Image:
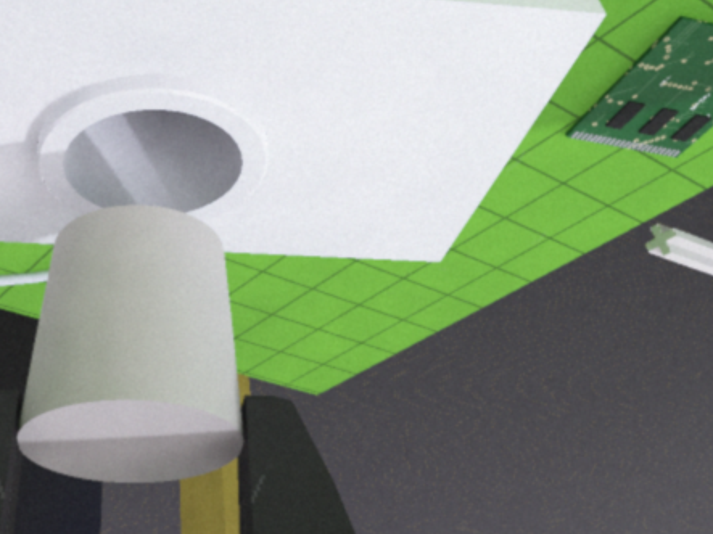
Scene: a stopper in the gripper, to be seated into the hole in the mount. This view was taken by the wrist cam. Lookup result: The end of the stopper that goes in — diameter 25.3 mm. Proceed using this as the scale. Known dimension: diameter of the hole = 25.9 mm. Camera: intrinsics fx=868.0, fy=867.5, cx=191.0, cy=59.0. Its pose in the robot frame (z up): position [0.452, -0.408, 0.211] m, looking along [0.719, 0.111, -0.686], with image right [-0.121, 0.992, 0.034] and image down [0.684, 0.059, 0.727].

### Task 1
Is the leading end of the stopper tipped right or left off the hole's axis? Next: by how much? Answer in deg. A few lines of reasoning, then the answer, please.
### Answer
Leading end at (139, 252)
20 mm back along its center line: (133, 395)
If it were straight, that would be at (137, 395)
The difference has a component of 4.7 px left
At about 8.14 px/mm, that's 4.7 / 8.14 = 0.6 mm
Its back end leans asin(0.6 / 20) = 2° that way, so its leading end points right
Answer: Right, 2°

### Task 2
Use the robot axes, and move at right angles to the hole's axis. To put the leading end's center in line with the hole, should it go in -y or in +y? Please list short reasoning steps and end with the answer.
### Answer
Move right ≈ 2.0 mm, along [-0.08, 1.00, 0.00]
Move away from the camera ≈ -4.7 mm, along [1.00, 0.08, 0.00]
y: 2.0 × 1.0 + -4.7 × 0.08 = 1.6 mm
Answer: +y

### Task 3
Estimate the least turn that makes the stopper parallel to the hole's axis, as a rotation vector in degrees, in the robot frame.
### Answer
[-2, 0, 0]

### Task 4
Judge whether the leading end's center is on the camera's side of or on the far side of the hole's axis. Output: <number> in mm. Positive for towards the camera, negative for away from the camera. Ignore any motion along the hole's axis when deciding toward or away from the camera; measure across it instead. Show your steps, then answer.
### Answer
Leading end at (139, 252), hole at (153, 167)
Gap along the axis ≈ 11.2 mm
Pushed straight in, it lands at (139, 186)
Its miss has a component of 18.9 px away from the camera
Scale that way ≈ 4.03 px/mm
Offset = 18.9 / 4.03 = 4.7 mm
Answer: -4.7

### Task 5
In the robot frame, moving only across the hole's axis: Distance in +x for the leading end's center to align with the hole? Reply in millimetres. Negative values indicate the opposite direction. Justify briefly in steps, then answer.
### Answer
Move right ≈ 2.0 mm, along [-0.08, 1.00, 0.00]
Move away from the camera ≈ -4.7 mm, along [1.00, 0.08, 0.00]
x: 2.0 × -0.08 + -4.7 × 1.0 = -4.9 mm
Answer: -4.9

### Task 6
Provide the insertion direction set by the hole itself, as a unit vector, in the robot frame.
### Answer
[0.00, 0.00, -1.00]

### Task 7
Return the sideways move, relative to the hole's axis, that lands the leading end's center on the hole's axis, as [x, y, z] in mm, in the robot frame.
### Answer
[-4.8, 1.6, 0.0]
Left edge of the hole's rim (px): (63, 167)
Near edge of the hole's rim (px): (154, 109)
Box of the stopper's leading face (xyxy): [54, 205, 223, 294]
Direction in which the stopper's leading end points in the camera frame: [0.00, -0.73, 0.69]
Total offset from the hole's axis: 5.1 mm
